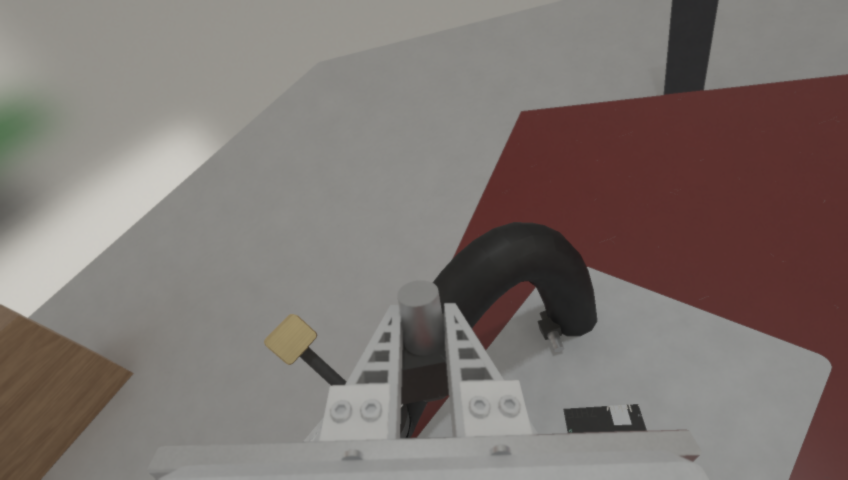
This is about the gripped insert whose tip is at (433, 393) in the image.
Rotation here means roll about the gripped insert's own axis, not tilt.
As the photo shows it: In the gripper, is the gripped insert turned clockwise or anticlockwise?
anticlockwise
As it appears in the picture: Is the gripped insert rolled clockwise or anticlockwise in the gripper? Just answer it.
anticlockwise
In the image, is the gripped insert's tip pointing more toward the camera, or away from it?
away
